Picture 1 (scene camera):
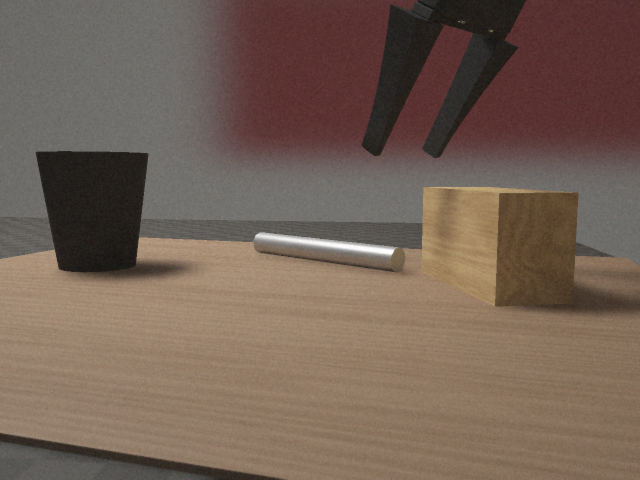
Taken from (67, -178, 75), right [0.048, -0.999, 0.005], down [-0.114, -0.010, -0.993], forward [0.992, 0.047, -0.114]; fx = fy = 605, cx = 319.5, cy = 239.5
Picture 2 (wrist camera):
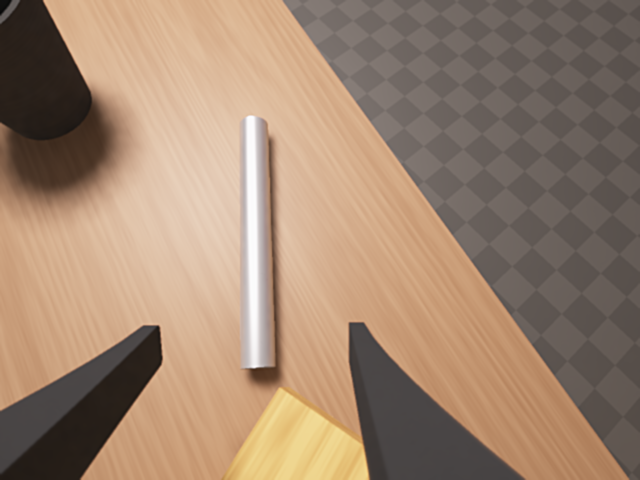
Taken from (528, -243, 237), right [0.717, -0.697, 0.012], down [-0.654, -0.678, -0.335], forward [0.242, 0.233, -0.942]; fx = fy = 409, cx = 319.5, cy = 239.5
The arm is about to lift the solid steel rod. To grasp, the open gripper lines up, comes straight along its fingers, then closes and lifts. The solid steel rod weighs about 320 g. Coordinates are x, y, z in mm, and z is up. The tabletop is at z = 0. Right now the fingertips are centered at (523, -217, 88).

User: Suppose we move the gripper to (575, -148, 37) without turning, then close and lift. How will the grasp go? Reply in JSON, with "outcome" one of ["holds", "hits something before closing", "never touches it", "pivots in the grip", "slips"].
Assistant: {"outcome": "never touches it"}

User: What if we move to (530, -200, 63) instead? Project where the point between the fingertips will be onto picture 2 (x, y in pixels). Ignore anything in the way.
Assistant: (248, 306)

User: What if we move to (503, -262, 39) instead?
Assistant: (304, 462)
